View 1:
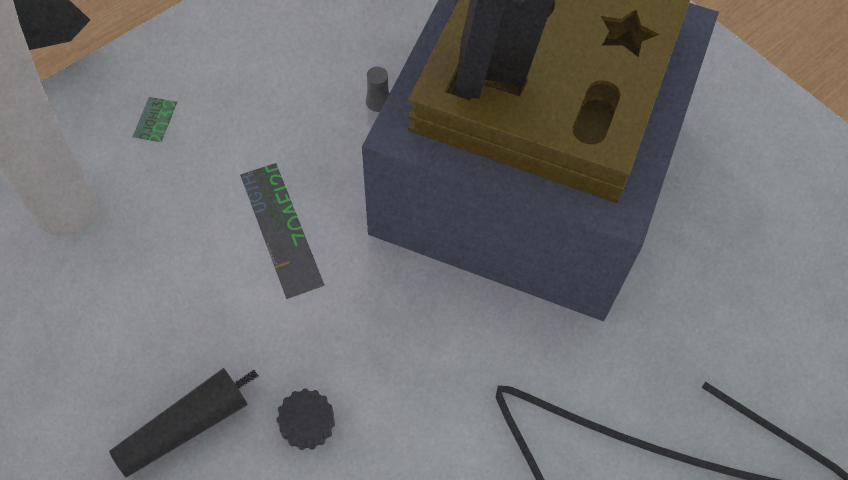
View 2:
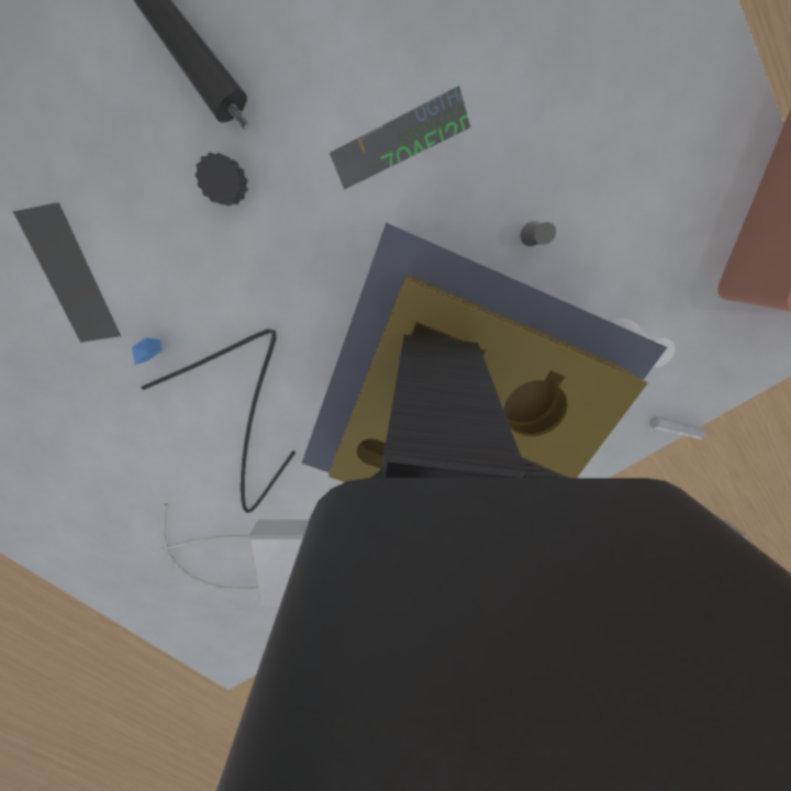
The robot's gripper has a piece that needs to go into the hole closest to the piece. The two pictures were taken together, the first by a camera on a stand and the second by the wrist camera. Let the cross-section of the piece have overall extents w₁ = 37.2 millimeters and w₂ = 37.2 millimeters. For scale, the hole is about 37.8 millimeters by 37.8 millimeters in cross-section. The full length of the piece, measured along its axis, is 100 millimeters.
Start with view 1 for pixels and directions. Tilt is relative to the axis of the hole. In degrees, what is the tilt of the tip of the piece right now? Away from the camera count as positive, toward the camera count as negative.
+2°
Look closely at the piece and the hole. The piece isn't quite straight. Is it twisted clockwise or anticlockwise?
anticlockwise
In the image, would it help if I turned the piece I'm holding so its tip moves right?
Yes
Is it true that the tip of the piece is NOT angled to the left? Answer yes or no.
no
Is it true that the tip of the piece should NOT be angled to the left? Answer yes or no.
yes
